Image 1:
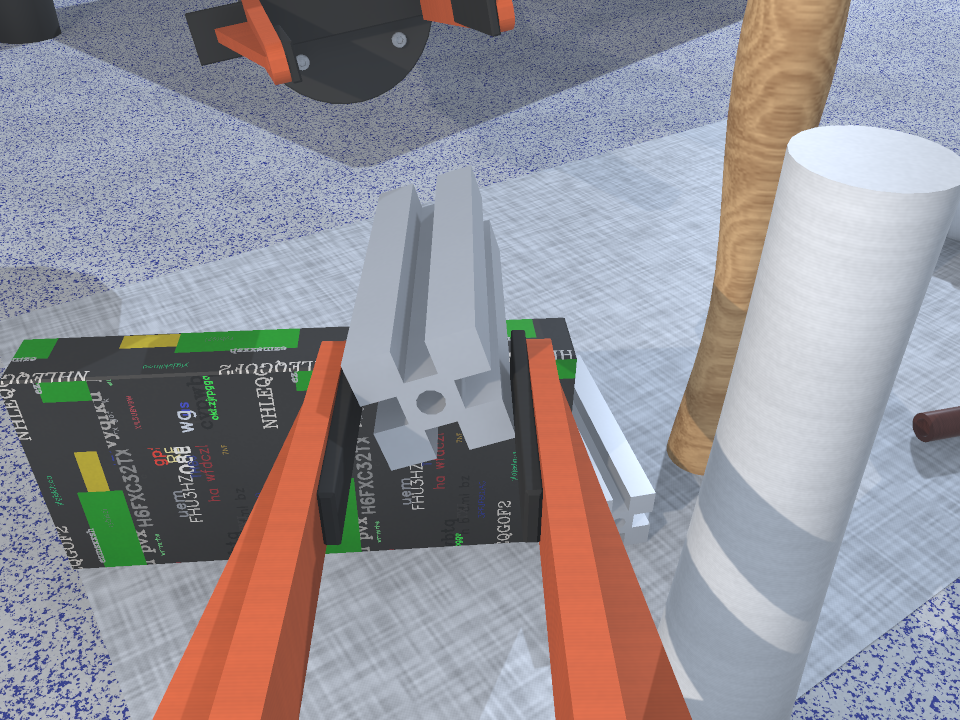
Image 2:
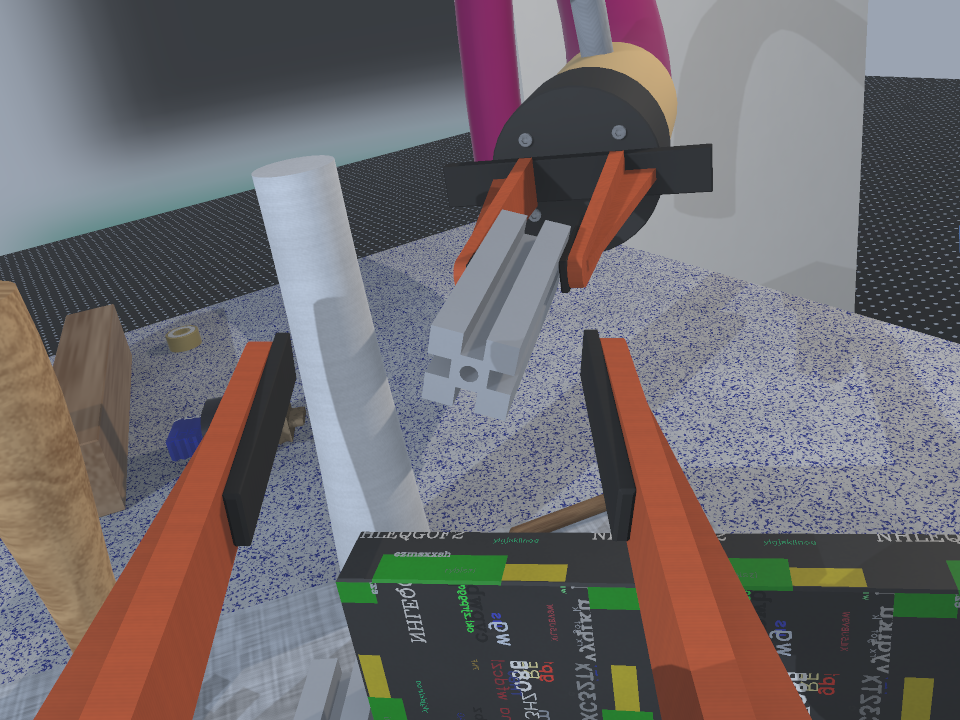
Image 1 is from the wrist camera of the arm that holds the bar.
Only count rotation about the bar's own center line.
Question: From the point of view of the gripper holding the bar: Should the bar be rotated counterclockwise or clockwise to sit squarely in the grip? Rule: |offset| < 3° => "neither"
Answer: Clockwise
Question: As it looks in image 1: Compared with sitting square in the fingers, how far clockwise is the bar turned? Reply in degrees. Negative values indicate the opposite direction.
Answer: -18
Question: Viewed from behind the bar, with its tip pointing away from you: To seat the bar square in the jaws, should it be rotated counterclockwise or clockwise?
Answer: Clockwise
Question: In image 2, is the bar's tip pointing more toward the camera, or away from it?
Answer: Toward
